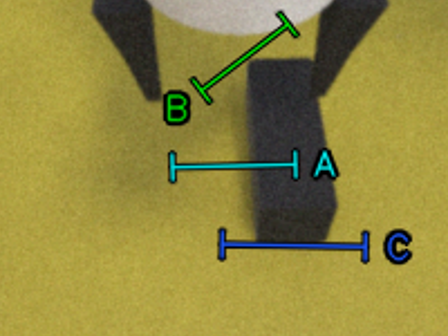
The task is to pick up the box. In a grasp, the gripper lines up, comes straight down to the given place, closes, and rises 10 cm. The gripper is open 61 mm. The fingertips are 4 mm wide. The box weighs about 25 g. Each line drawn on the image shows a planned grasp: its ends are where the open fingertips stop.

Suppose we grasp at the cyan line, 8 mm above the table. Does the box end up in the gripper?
No.
